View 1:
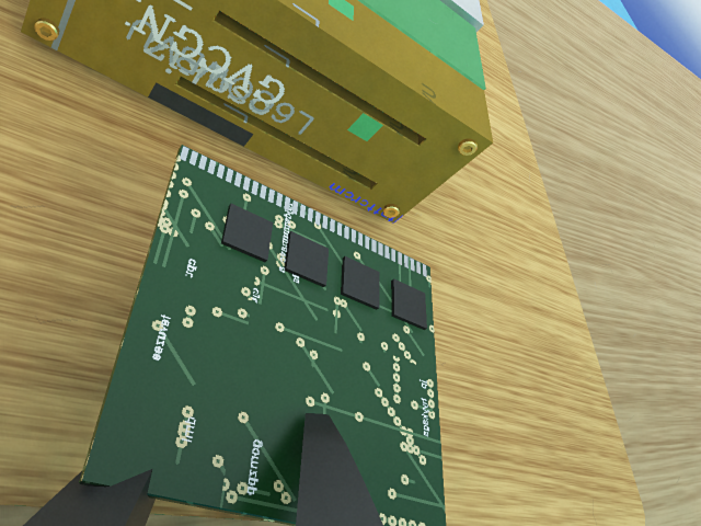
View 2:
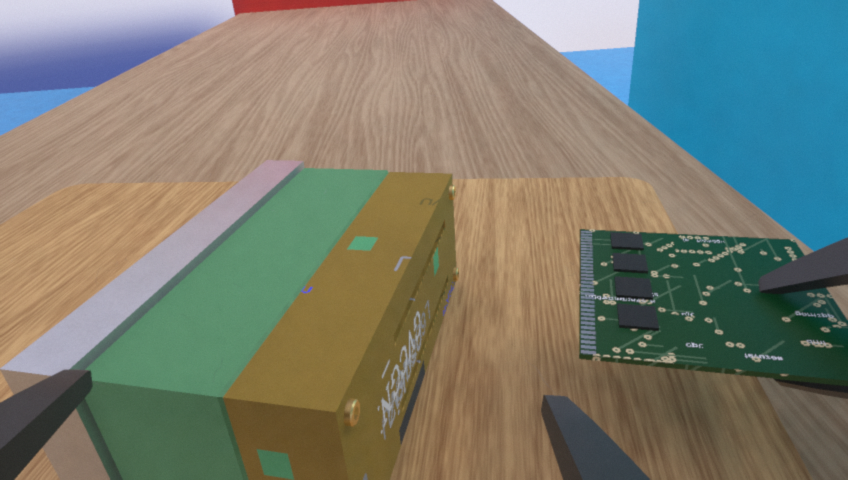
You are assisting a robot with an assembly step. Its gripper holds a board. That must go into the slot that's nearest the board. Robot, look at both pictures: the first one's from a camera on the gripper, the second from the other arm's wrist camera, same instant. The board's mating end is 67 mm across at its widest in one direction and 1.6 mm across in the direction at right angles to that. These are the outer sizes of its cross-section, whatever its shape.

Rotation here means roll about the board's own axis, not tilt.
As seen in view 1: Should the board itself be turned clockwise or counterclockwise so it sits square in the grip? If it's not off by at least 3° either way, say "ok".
Counterclockwise
